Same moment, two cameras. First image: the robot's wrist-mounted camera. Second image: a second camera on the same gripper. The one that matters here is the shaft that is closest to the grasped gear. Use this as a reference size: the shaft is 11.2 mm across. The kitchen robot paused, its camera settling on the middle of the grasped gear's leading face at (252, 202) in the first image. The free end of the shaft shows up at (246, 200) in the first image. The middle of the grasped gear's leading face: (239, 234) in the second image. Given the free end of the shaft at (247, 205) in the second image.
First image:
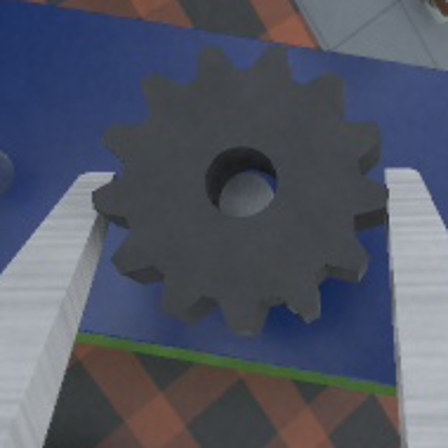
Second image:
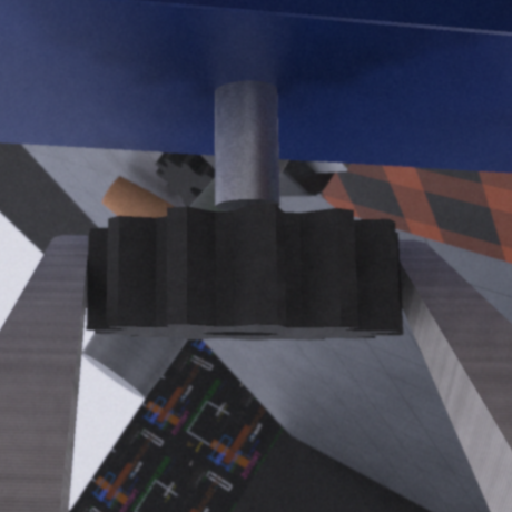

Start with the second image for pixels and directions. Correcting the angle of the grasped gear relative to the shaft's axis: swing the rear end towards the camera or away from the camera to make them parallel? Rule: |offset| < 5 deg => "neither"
neither
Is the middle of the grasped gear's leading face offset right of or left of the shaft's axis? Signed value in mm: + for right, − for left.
-1.5
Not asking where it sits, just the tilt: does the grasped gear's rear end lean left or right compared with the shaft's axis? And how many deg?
0.0 deg
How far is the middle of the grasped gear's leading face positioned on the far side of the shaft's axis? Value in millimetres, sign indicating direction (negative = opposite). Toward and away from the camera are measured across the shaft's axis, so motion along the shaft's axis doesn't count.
-1.9
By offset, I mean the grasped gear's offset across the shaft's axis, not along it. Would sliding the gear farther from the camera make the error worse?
No
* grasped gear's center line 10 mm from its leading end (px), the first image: (245, 190)
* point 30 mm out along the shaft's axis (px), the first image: (225, 162)
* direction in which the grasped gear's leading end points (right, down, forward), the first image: [-0.01, 0.18, 0.98]
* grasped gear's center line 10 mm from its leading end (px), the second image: (239, 292)
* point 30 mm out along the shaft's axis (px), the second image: (250, 378)
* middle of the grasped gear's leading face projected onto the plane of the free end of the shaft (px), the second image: (238, 203)
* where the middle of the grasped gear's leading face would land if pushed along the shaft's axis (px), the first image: (255, 207)
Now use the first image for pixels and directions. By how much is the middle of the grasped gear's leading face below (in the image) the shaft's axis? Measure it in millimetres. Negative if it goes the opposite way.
1.6
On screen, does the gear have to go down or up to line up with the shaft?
Up
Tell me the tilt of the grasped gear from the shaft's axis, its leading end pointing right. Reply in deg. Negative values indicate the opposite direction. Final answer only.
0.0
